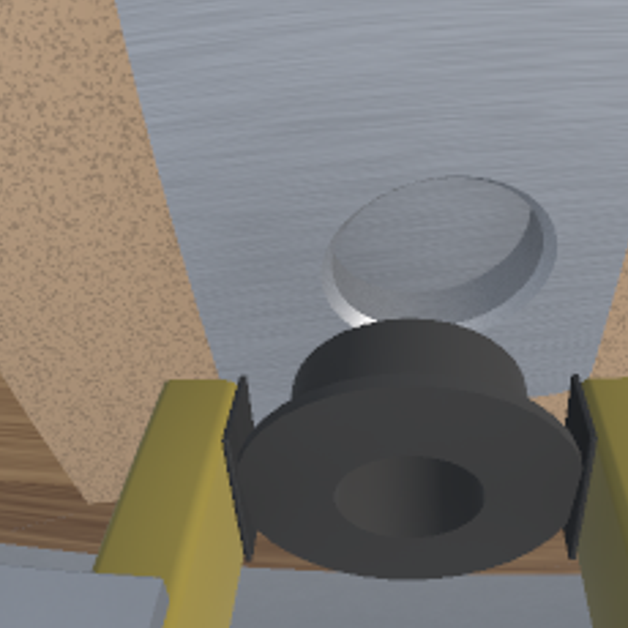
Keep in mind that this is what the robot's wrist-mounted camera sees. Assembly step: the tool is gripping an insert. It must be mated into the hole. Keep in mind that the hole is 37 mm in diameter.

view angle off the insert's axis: 50°
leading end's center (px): (409, 402)
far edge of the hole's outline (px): (451, 333)
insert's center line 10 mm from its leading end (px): (409, 456)
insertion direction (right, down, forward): [-0.14, -0.76, 0.63]

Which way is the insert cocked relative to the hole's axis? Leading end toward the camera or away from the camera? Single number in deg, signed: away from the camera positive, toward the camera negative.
7

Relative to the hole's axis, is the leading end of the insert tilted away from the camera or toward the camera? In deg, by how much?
7° away

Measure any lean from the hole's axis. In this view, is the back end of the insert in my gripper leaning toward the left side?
Yes

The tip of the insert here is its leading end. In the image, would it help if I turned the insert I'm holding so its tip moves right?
No
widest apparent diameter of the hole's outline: 216 px
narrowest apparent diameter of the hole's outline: 145 px
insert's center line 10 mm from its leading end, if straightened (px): (419, 459)
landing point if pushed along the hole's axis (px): (388, 279)
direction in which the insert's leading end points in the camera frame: [0.00, -0.69, 0.72]
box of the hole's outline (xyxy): [333, 186, 546, 336]
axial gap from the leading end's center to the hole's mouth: 2.55 cm

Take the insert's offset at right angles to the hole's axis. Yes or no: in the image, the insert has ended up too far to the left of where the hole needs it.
Yes
